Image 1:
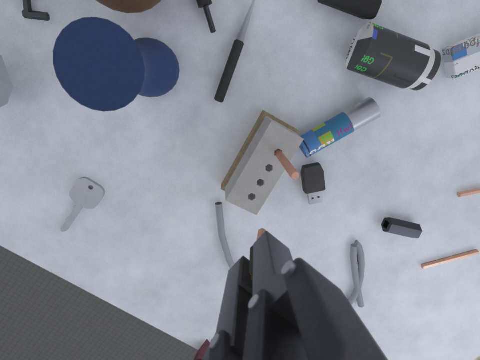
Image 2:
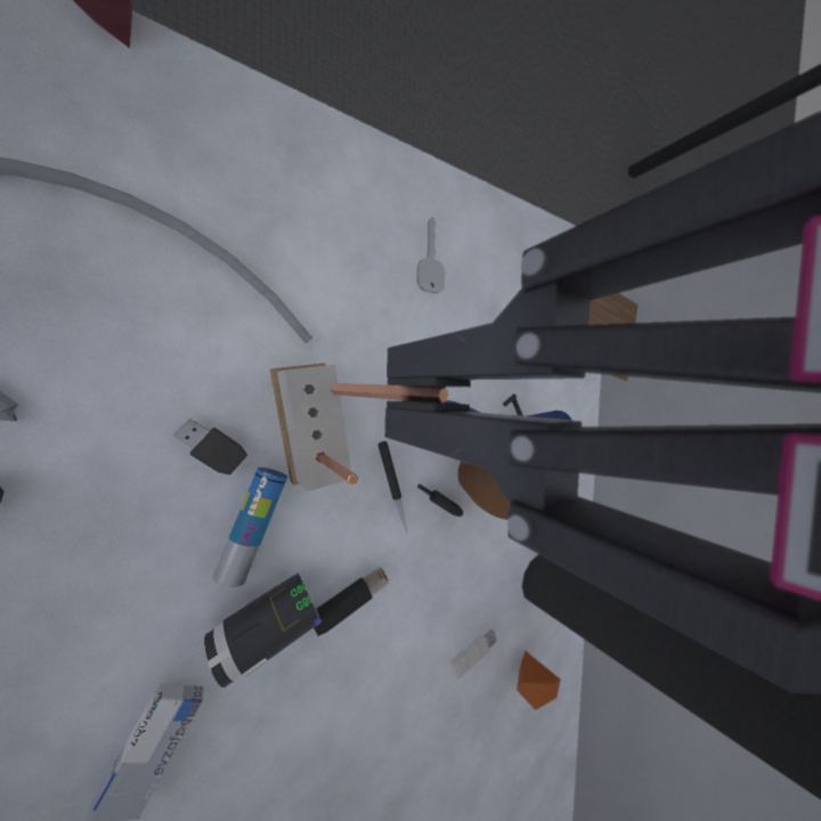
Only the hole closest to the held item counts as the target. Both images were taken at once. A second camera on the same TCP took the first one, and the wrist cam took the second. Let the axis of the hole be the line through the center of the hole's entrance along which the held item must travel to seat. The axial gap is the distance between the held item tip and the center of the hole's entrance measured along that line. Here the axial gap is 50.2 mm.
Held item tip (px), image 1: (262, 231)
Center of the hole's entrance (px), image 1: (251, 197)
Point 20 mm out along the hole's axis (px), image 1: (254, 208)
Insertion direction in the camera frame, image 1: [-0.07, -0.34, 0.94]
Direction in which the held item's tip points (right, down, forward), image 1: [0.12, -0.16, 0.98]
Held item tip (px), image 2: (335, 388)
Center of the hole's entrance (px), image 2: (309, 389)
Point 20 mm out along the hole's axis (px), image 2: (319, 389)
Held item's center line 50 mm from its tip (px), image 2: (425, 394)
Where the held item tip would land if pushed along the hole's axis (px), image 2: (306, 388)
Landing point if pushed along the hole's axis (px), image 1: (253, 198)
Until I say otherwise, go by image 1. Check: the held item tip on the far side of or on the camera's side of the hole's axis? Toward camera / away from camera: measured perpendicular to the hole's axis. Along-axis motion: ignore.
Far side
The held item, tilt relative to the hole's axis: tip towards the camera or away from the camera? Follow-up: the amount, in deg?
Unclear from this view: probably between 7.0° towards and 23.0° away. I'd look again from closer, or from another side.
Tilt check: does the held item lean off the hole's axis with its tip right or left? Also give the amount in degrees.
Hard to tell from this view: probably between 0.0° and 31.0° right. A closer look or another angle would help.
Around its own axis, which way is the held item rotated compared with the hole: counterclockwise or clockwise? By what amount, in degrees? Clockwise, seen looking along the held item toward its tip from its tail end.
Unclear from this view: probably between 15.0° clockwise and 13.0° counterclockwise. A closer look or another angle would help.
